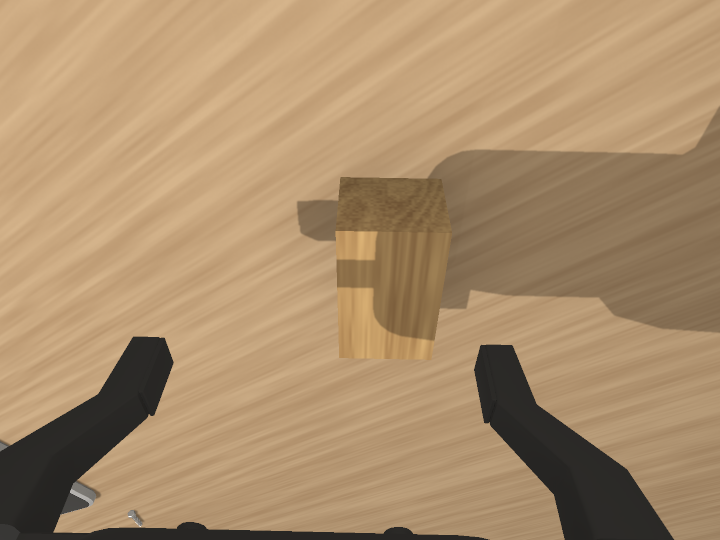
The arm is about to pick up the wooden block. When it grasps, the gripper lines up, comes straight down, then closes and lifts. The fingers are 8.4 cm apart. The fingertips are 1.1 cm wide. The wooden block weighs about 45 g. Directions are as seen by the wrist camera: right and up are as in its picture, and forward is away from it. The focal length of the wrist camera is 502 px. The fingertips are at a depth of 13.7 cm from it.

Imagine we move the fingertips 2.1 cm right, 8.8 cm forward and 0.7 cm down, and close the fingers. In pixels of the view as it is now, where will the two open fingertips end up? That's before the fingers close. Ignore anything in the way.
[291, 334] and [479, 338]

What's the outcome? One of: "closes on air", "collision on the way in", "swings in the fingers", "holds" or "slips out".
closes on air

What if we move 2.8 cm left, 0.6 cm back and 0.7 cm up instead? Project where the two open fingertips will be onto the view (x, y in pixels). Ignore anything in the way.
[53, 328] and [373, 335]

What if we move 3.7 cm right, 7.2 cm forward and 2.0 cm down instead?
[323, 369] and [525, 374]
